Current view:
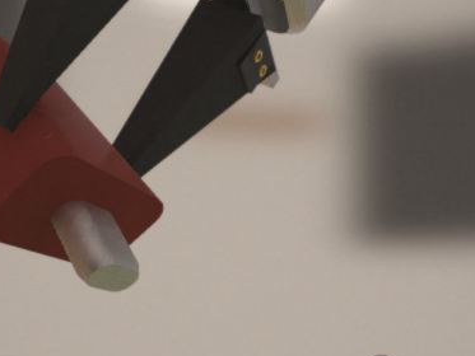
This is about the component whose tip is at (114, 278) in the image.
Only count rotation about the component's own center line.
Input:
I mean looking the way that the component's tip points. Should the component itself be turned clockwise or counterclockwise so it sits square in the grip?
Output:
counterclockwise
